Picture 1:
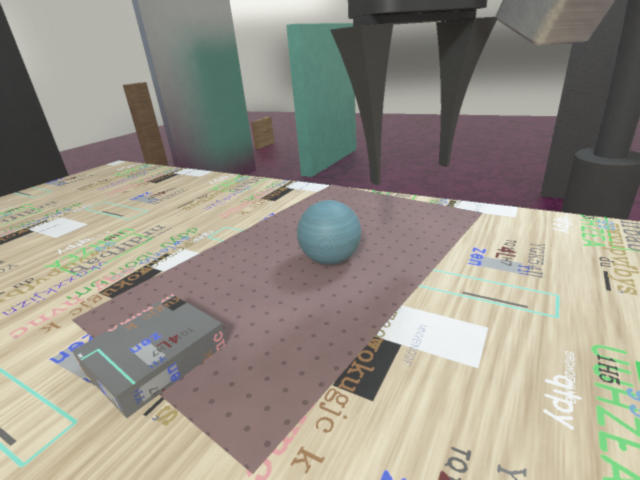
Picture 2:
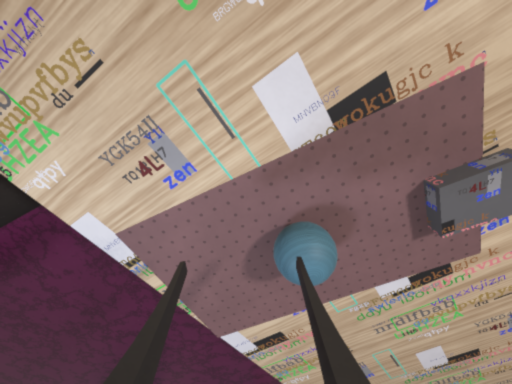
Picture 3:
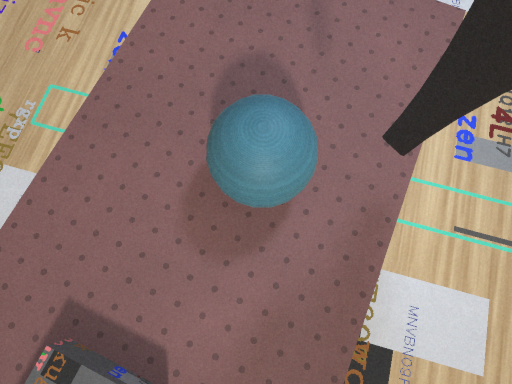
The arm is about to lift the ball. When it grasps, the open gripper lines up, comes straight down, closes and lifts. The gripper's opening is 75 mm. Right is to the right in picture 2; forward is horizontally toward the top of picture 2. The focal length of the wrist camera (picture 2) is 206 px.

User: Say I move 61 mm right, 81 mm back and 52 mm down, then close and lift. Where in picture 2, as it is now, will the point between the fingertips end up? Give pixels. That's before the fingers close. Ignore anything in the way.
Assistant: [301, 281]

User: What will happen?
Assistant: A finger catches its edge, and pushes it aside.

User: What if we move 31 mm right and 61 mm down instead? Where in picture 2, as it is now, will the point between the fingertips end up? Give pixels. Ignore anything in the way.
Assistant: [276, 214]
